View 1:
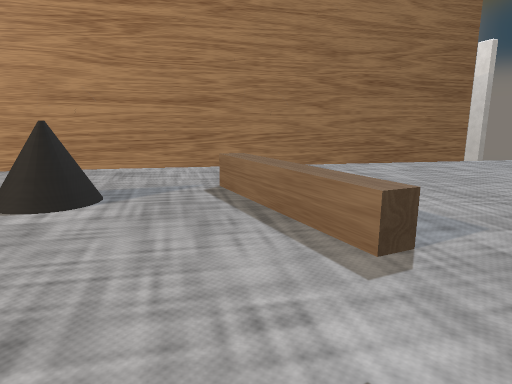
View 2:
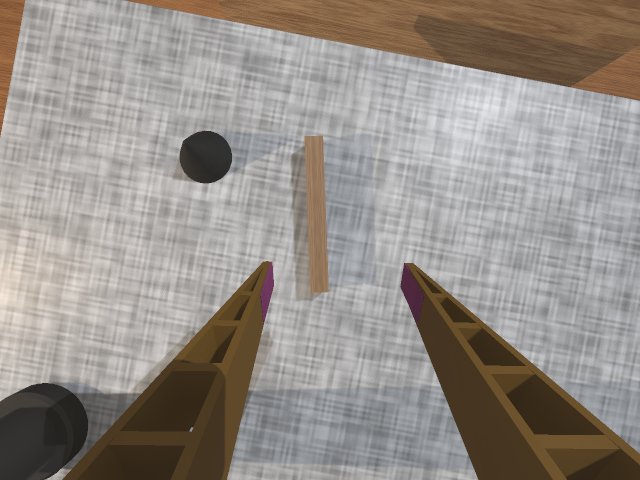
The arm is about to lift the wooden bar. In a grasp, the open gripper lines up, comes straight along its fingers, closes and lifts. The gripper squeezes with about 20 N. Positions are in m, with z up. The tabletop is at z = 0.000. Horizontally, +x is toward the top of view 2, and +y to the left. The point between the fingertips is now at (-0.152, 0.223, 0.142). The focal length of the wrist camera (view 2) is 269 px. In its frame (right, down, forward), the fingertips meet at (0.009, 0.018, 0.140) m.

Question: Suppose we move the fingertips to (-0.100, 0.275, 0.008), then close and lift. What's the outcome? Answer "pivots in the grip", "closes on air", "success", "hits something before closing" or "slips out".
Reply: hits something before closing

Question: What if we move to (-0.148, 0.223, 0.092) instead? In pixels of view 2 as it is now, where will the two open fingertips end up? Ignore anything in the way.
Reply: (285, 258) and (380, 259)

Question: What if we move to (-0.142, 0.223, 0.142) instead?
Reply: (273, 254) and (402, 255)
